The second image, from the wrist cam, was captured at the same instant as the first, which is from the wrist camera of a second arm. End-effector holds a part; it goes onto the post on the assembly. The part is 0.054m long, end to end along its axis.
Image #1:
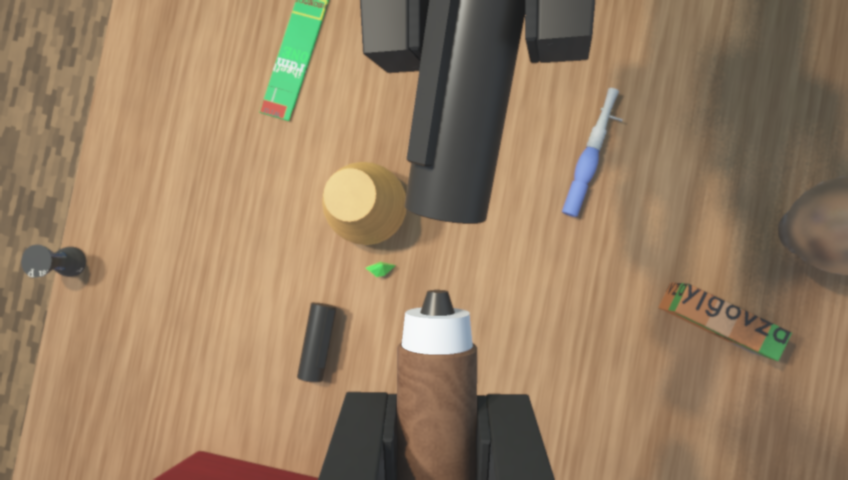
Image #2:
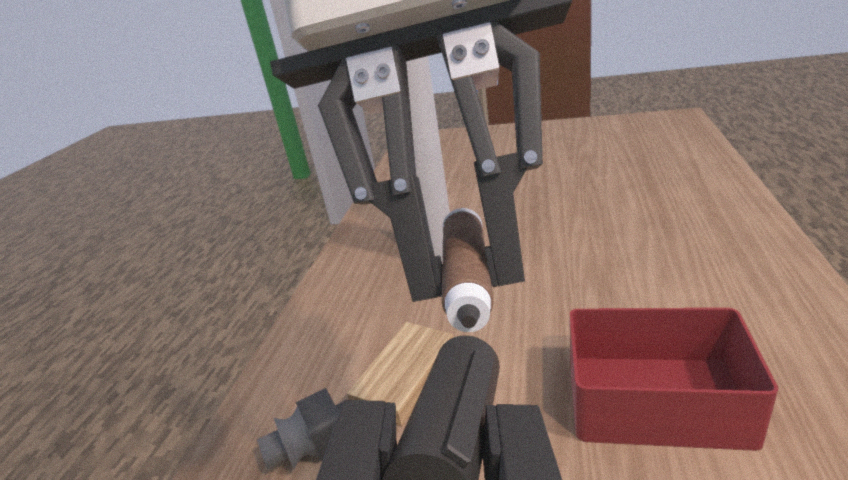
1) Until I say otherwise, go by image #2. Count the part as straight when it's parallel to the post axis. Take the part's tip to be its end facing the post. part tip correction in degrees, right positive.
-10.3
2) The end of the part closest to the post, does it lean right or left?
It leans right.
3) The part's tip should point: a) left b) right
a
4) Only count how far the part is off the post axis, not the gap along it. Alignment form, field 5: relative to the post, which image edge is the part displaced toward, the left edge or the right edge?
Left edge
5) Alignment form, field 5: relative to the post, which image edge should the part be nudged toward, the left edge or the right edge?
Right edge
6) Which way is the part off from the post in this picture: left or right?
left
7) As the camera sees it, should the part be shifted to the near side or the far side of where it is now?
the near side
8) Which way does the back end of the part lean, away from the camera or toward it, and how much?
Toward the camera, 9.5 degrees.
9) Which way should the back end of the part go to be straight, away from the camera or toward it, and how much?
Away from the camera, 9.5 degrees.
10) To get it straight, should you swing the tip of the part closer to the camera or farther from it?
closer
